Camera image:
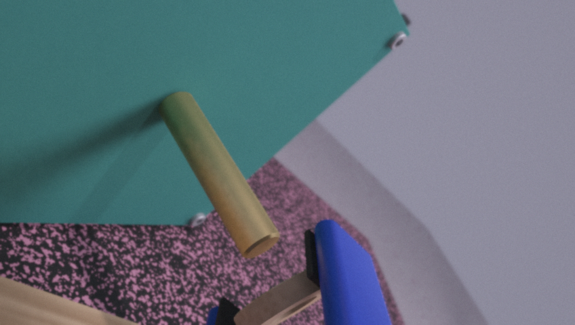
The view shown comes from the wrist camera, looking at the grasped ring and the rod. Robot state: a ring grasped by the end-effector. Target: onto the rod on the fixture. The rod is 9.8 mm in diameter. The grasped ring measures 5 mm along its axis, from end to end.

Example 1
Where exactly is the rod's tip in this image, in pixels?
(262, 247)
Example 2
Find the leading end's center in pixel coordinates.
(284, 290)
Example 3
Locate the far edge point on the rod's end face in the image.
(265, 251)
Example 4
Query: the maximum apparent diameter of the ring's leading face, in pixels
114 px
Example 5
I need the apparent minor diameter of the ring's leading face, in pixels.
15 px
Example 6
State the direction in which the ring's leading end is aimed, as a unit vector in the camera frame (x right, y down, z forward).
[-0.49, -0.80, 0.36]
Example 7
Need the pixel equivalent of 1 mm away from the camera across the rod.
1.1
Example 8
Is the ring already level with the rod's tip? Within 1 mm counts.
No
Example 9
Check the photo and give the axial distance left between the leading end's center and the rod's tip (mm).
9.9 mm
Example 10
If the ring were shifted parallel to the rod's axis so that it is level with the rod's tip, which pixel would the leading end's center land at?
(261, 253)
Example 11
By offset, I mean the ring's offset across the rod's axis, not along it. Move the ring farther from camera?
No
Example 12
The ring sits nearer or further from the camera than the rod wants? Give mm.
Further, 3.7 mm.
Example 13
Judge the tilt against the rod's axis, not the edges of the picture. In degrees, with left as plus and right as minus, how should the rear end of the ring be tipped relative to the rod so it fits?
-3°
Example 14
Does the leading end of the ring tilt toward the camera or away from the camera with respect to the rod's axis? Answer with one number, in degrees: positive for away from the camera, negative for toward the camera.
-2
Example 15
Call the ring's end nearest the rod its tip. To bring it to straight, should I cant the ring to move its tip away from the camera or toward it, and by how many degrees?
Tip away from the camera, 2°
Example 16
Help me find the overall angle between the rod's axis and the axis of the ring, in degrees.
3°
